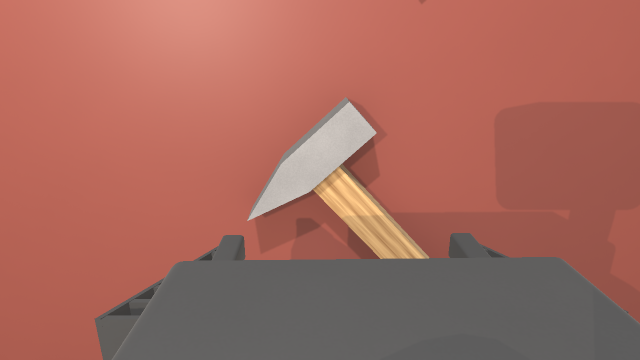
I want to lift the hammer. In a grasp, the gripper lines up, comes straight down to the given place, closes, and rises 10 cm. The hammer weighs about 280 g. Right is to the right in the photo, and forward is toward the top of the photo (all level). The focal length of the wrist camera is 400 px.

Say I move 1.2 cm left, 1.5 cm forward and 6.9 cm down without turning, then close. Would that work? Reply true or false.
true

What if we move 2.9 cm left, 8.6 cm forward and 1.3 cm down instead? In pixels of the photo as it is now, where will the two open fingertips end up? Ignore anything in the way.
[162, 31] and [387, 31]

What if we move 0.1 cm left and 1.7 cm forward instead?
[238, 208] and [449, 206]

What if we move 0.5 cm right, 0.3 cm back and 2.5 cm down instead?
[264, 228] and [442, 227]

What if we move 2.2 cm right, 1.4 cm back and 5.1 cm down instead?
[300, 226] and [456, 225]

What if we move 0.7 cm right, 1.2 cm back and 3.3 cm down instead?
[270, 238] and [439, 237]

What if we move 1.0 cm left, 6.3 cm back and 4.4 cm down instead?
[246, 309] and [396, 307]
